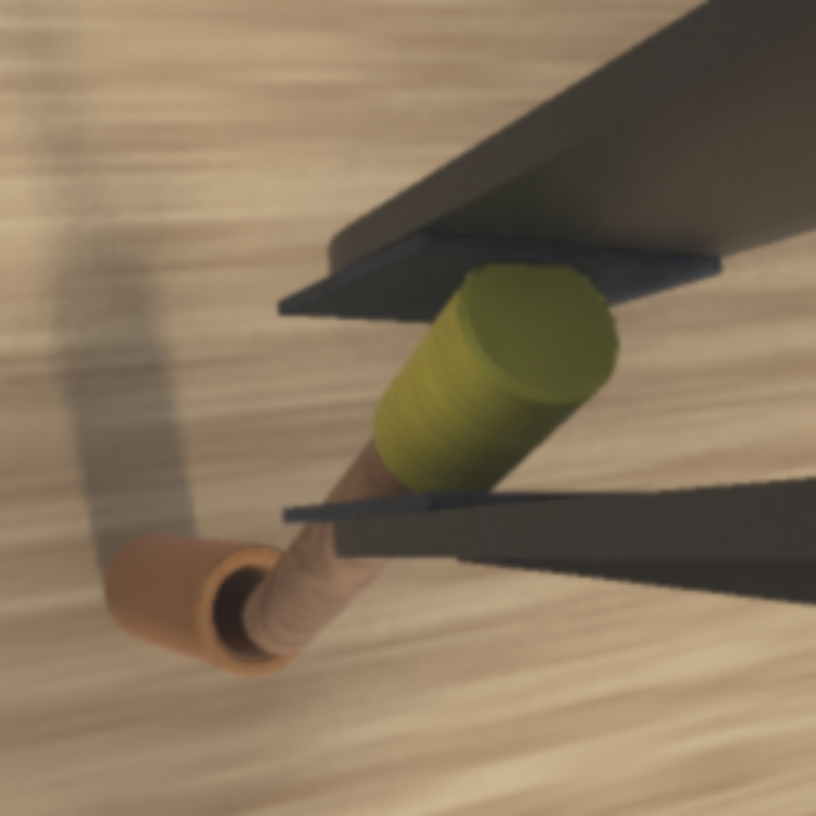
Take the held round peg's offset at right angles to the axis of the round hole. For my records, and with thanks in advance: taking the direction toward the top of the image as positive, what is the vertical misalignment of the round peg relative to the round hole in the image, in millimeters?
-0.6 mm
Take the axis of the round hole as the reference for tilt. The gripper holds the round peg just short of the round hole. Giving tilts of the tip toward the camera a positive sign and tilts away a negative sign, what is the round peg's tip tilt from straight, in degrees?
-15°
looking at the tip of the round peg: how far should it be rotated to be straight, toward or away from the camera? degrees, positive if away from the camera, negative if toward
-15°
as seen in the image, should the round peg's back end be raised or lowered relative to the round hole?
it should be lowered.
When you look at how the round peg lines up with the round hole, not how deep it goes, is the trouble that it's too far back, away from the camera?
No
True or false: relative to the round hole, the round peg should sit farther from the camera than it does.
True
